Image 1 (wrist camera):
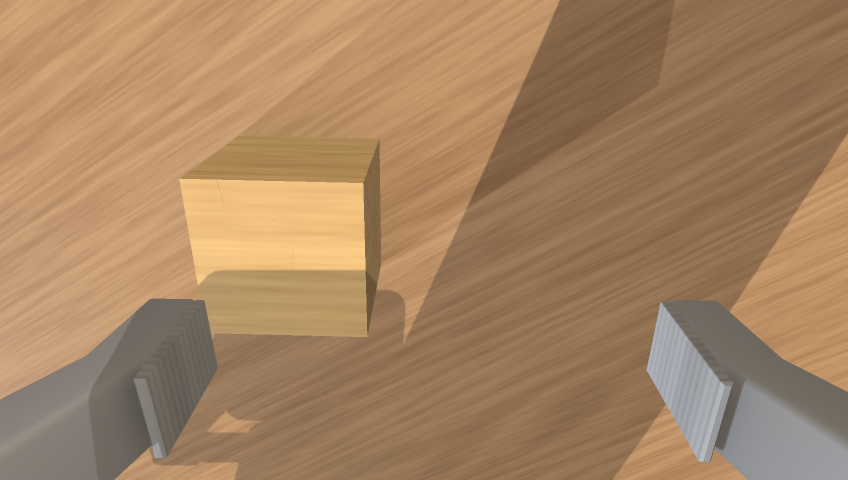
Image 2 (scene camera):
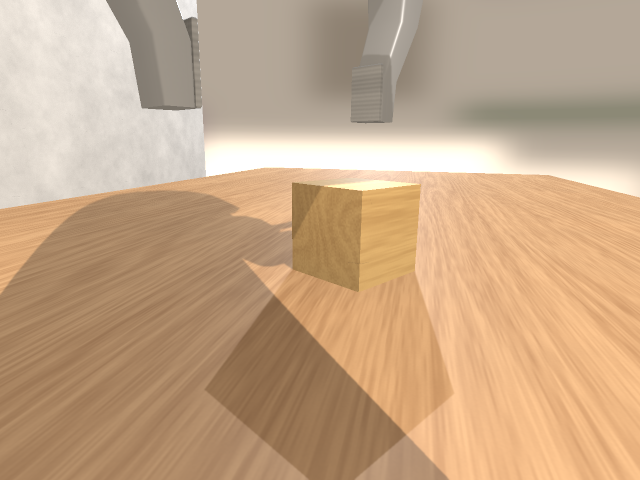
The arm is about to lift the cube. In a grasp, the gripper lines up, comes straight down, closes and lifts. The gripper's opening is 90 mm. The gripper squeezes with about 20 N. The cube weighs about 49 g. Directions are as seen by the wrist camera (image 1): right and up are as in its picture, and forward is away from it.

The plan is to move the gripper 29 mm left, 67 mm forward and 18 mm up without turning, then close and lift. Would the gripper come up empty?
No

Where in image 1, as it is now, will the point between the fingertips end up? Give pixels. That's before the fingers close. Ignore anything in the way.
[340, 244]
